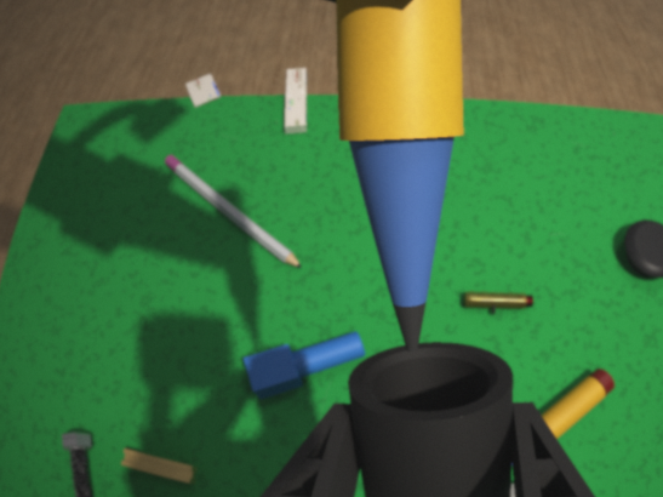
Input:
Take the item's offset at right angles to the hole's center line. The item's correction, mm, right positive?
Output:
3 mm

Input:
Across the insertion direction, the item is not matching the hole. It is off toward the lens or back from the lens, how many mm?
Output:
Toward the lens, 8 mm.

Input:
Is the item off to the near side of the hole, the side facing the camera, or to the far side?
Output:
near
